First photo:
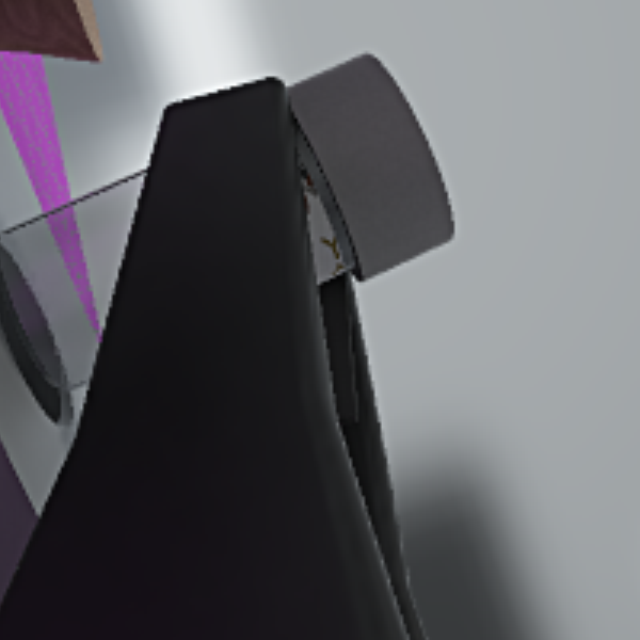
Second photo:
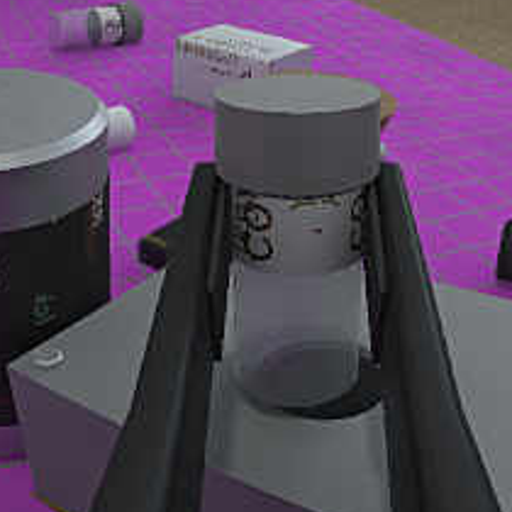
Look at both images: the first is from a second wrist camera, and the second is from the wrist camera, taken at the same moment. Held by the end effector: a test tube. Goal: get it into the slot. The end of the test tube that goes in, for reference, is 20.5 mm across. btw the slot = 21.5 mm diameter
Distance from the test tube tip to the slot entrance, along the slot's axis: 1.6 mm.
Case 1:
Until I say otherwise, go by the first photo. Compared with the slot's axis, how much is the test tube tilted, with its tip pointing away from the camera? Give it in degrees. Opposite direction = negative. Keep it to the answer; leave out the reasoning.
-2

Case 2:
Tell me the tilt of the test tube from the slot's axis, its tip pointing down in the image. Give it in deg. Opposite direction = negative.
1

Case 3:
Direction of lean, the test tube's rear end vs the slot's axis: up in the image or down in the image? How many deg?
Up, 1 deg

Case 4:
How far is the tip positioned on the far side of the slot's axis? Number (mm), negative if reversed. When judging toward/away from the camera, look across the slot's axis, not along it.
-4.3

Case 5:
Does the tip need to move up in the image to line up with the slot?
No
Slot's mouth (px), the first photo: (32, 338)
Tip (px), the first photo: (27, 315)
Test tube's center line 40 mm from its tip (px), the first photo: (338, 178)
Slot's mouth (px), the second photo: (324, 377)
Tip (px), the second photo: (296, 375)
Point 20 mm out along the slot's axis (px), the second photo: (327, 276)
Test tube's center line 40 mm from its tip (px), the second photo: (297, 150)
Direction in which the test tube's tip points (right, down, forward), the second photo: [0.00, 0.96, 0.27]
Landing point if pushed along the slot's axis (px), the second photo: (296, 382)
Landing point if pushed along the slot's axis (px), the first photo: (15, 319)

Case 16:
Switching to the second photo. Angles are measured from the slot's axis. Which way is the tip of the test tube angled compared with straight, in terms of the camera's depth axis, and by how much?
Toward the camera, 2°

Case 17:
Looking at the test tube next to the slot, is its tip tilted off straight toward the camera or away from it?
Its tip is tilted off toward the camera.
